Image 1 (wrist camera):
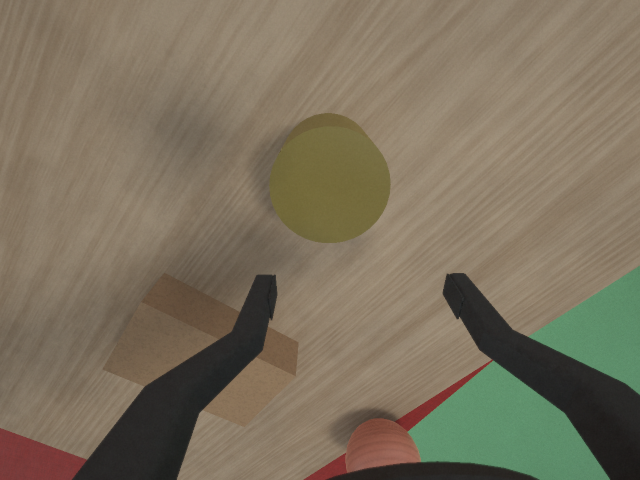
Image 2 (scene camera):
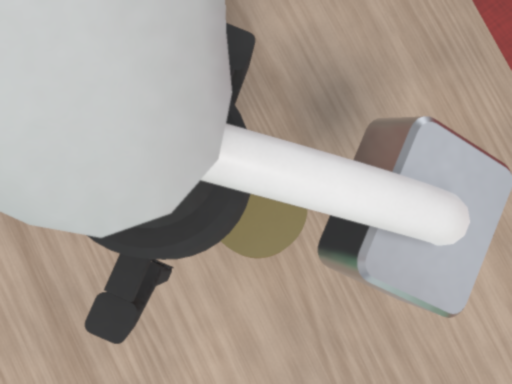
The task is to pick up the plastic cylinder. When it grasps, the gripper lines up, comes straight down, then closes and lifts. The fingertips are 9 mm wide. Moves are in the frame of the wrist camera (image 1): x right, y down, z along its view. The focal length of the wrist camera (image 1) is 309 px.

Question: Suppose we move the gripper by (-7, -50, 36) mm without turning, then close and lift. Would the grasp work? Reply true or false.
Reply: true

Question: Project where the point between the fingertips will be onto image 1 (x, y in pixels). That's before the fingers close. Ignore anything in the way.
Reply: (335, 171)
